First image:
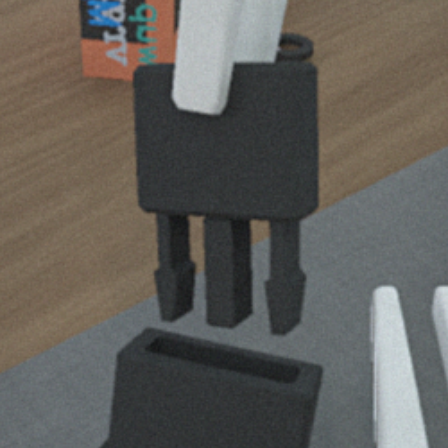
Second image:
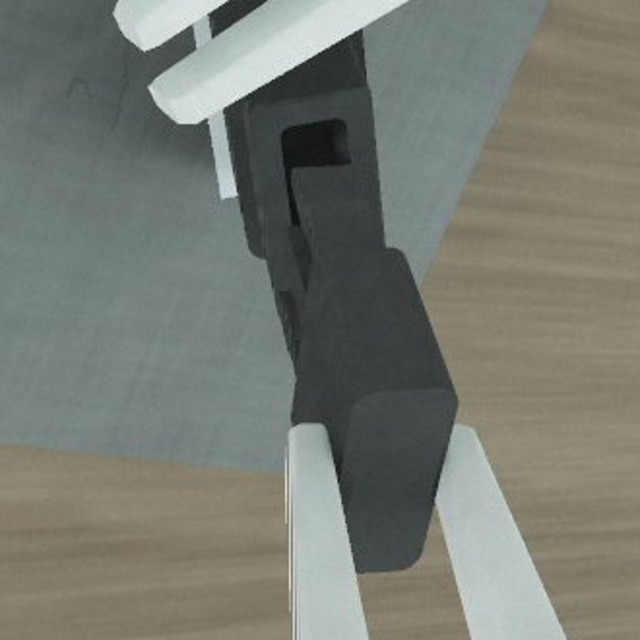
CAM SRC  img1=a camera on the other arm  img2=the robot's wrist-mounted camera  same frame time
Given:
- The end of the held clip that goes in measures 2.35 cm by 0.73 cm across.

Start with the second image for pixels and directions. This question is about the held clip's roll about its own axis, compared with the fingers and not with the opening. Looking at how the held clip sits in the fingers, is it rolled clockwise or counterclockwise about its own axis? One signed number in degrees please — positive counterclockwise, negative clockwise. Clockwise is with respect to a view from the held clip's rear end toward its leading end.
-1
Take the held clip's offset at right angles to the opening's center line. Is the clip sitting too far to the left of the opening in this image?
Yes
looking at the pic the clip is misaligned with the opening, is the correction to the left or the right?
to the right
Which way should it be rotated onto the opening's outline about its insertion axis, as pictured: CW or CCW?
CCW
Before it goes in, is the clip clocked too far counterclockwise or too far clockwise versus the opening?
clockwise
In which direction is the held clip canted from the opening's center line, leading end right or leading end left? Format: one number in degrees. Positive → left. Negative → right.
1
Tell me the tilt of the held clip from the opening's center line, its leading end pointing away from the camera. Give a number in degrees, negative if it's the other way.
-10
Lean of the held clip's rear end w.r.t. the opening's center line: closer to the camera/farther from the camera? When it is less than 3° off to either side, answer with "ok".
farther
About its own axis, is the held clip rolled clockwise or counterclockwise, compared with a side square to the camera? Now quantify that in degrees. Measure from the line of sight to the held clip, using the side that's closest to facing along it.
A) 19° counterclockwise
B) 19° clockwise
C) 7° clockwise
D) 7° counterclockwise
B
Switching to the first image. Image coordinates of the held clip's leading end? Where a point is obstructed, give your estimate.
[230, 321]
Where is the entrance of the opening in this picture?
[222, 359]
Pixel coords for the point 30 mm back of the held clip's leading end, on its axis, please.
[224, 130]
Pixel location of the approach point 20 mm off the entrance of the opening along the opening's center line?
[241, 236]
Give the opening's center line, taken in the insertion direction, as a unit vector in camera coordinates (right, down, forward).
[-0.15, 0.96, 0.22]
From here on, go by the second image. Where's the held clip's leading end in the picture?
[314, 237]
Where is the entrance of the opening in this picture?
[322, 210]
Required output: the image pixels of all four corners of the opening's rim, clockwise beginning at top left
[278, 128], [346, 116], [364, 286], [301, 297]
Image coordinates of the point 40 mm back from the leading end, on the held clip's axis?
[391, 493]
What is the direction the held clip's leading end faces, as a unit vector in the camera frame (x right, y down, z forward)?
[-0.09, -0.68, 0.73]
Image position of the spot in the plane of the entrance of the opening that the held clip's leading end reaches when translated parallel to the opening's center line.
[307, 214]
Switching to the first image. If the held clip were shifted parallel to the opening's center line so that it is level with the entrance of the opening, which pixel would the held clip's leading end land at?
[225, 355]
